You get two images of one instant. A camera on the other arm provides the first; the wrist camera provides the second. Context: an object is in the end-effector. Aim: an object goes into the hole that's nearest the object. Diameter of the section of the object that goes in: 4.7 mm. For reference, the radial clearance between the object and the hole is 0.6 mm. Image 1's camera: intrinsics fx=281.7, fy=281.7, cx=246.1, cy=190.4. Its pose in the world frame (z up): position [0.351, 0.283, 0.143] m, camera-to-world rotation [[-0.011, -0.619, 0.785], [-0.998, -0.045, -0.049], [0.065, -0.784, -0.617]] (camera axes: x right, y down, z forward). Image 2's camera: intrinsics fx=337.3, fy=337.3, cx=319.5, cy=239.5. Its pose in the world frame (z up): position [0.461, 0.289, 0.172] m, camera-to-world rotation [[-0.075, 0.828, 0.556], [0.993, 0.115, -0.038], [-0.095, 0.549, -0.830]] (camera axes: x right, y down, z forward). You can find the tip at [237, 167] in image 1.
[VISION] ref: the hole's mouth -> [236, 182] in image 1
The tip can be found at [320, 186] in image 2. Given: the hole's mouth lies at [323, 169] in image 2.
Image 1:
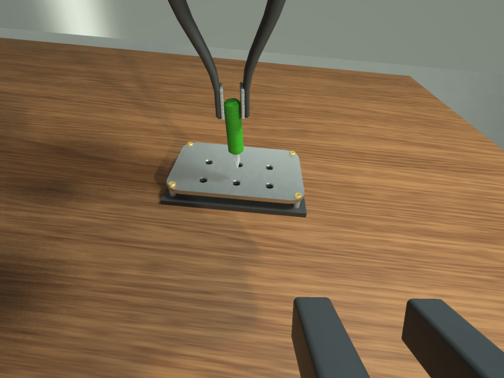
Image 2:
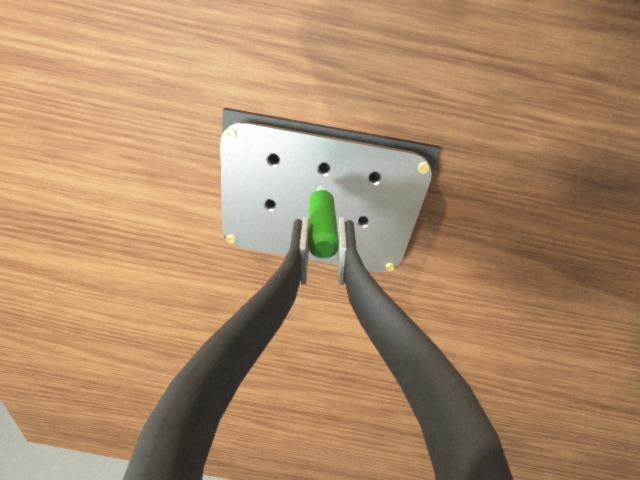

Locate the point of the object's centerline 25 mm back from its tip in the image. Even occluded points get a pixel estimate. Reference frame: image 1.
[234, 138]

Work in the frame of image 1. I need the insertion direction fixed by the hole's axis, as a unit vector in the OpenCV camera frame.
[-0.07, 0.78, 0.62]

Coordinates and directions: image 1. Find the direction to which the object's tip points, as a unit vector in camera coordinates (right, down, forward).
[0.05, 0.78, 0.62]

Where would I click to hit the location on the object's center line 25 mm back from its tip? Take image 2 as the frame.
[321, 211]

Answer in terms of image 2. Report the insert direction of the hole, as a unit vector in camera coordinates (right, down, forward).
[0.10, -0.55, 0.83]

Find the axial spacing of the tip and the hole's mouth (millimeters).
10.7 mm

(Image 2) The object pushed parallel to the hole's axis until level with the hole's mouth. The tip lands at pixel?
[322, 177]

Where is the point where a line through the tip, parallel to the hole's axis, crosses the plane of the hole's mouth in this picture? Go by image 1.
[236, 179]

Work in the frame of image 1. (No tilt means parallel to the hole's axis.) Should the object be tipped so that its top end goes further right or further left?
right

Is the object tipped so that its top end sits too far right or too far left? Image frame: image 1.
left

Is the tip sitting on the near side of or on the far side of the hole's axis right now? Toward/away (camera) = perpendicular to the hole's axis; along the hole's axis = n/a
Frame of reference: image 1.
far side

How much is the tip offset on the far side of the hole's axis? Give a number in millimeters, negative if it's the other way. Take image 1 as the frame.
4.5

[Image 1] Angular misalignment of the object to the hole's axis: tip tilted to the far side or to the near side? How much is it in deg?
0 degrees
